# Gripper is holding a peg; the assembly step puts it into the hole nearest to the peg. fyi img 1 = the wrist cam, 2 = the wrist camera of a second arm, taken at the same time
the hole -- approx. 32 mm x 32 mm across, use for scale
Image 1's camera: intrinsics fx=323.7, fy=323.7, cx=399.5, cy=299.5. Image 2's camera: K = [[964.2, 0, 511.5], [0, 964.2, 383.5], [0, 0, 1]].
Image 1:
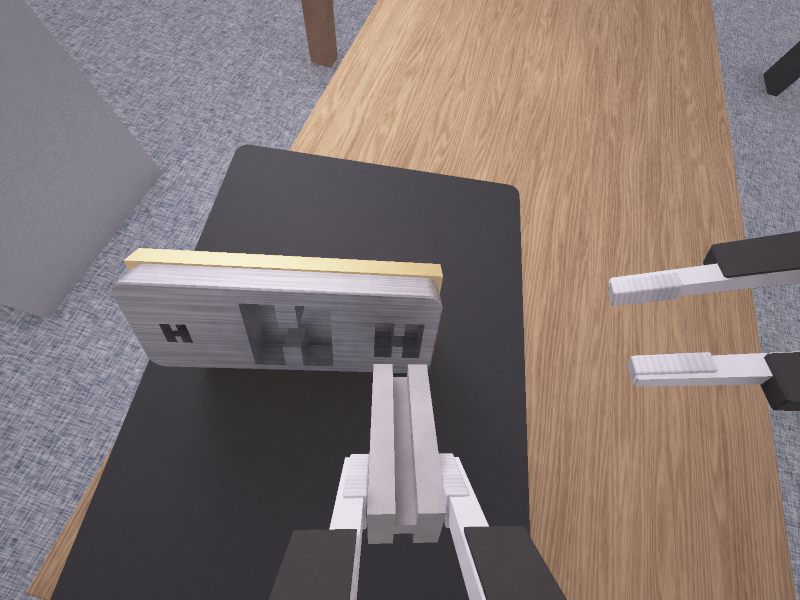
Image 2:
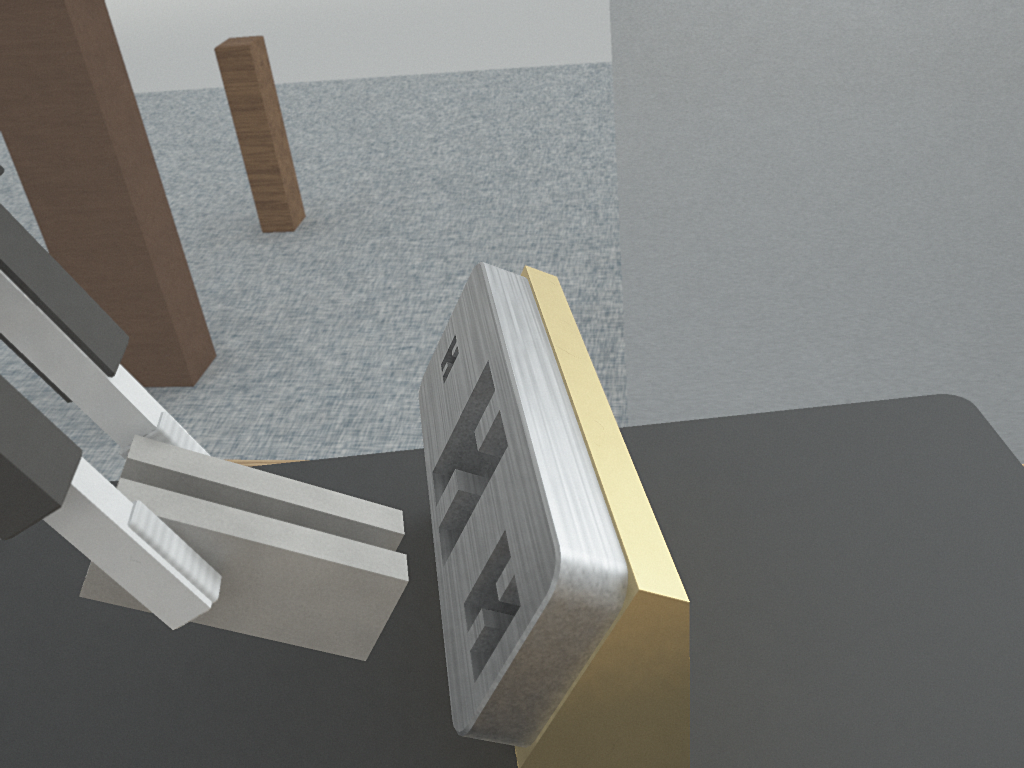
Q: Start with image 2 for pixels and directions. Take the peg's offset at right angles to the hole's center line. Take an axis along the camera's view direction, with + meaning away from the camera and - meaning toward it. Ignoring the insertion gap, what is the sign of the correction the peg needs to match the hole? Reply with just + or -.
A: -

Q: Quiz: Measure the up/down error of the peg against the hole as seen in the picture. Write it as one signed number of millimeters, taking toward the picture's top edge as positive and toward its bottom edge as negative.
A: -1.1 mm
